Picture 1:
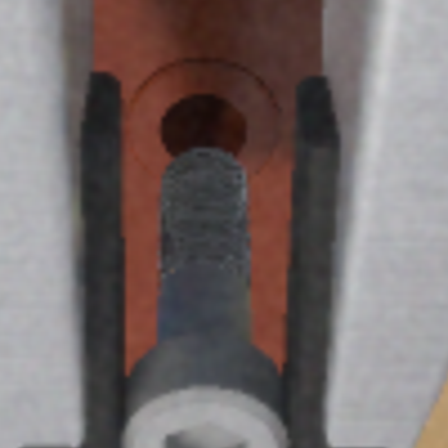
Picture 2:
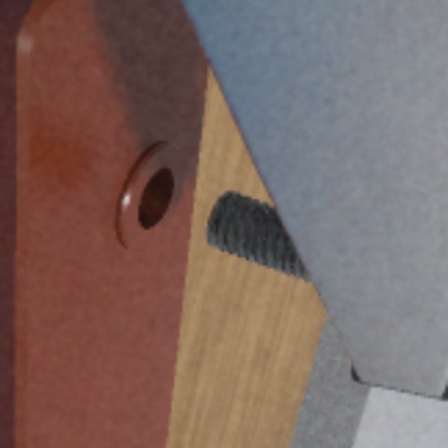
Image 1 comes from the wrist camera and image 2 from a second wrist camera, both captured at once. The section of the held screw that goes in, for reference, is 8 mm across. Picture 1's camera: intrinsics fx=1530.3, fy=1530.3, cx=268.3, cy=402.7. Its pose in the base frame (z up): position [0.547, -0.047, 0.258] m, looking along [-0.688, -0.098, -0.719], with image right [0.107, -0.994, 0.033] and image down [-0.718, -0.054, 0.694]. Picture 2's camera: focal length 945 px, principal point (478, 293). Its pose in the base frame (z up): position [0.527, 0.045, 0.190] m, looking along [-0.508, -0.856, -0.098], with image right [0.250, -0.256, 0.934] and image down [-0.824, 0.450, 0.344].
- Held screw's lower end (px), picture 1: (204, 182)
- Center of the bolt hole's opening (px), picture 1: (203, 131)
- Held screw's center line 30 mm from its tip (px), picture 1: (205, 414)
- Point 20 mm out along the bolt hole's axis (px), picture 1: (204, 264)
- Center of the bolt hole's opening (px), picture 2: (156, 198)
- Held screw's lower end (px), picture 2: (220, 217)
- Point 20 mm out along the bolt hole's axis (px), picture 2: (299, 251)
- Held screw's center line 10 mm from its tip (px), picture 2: (292, 244)
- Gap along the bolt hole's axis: 9 mm
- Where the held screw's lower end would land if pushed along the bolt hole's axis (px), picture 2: (156, 194)
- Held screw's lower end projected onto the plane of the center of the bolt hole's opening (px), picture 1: (203, 126)

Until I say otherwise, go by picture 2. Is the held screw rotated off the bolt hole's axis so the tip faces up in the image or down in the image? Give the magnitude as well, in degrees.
0°

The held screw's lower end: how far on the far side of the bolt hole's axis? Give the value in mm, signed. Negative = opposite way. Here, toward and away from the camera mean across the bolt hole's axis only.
0

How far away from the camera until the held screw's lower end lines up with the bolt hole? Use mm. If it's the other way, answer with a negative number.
0

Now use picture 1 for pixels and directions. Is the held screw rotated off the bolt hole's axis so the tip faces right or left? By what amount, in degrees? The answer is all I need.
0°
